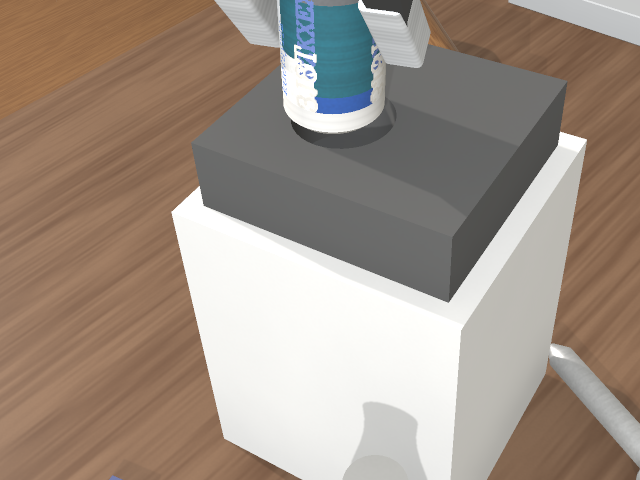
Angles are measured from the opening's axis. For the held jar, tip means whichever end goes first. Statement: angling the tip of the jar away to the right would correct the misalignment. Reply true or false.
true

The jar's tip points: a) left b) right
a

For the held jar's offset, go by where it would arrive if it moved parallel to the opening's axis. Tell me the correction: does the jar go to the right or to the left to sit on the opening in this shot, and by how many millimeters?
To the right, 2 millimeters

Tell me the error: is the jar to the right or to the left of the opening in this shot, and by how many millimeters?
To the left, 2 millimeters

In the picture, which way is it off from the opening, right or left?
left

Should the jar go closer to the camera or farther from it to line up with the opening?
Closer

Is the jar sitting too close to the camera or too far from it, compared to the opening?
Too far
